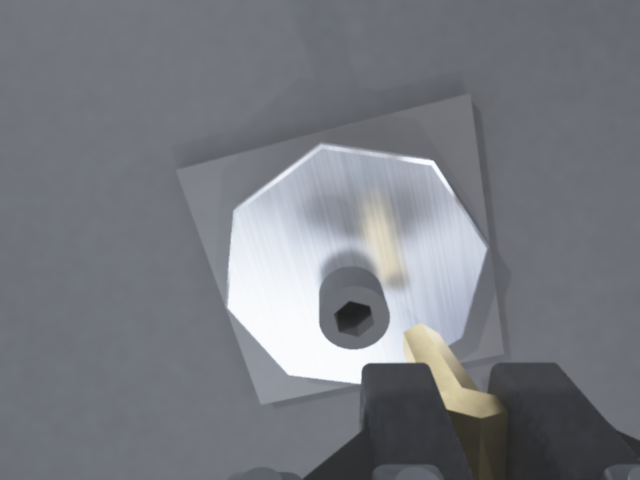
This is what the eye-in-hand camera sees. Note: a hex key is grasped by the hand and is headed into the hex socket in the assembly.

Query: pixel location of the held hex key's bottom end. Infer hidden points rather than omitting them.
x=420, y=341
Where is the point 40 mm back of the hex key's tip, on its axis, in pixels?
x=463, y=423
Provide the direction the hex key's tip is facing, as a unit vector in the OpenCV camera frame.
[0.08, -0.06, 1.00]
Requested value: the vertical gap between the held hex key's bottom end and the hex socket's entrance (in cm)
0.38 cm
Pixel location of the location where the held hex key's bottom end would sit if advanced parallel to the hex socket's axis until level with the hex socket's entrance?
x=416, y=333
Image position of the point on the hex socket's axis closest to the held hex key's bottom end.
x=355, y=327
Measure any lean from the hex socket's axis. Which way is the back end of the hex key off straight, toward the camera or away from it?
Toward the camera, by 16°.
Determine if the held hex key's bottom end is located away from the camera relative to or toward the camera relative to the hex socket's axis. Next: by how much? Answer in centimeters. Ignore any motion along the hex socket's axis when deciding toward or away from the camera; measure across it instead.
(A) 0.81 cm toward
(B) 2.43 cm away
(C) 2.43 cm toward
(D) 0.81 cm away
D
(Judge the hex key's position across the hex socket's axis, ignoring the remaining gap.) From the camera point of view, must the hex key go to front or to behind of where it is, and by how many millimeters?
To front, 8.1 mm
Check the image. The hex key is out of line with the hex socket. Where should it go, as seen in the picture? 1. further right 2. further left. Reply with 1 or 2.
2
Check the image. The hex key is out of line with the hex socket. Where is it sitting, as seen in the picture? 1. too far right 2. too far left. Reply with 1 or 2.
1
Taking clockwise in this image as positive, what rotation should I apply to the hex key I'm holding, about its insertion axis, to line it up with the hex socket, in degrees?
-14°
